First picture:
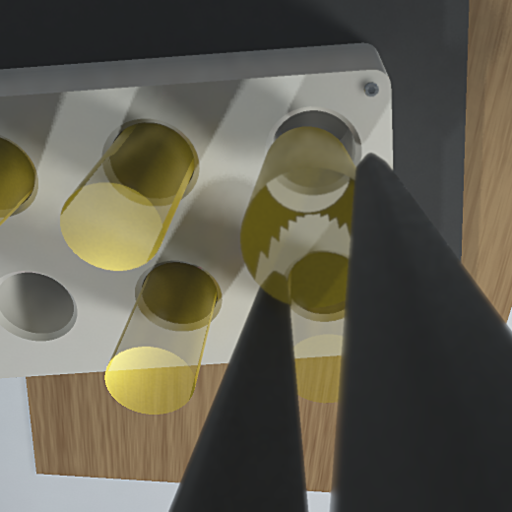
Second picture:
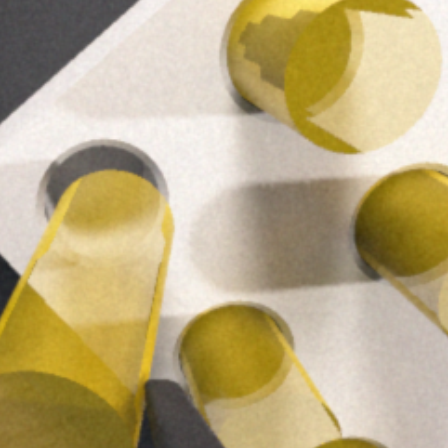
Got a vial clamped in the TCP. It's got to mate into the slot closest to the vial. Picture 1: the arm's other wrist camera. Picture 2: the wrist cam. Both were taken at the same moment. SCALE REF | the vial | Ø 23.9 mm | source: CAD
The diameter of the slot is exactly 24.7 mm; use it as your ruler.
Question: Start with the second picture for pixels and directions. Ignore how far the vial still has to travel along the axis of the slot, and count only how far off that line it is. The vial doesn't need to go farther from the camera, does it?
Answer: No, it doesn't.

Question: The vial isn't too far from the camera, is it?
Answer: Yes, it is.

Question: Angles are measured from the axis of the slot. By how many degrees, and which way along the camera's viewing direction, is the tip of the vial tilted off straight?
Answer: 4° toward the camera

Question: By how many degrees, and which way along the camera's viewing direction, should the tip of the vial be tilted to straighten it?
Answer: 4° away from the camera

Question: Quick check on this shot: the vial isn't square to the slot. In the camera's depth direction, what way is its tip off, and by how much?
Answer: Toward the camera, 4°

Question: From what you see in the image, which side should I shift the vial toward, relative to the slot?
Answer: The left

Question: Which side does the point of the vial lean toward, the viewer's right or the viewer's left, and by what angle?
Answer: The viewer's right, 14°

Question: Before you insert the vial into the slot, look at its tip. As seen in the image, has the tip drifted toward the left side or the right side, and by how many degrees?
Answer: The right side, 14 degrees

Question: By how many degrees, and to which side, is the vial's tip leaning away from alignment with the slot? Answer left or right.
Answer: 14 degrees, right
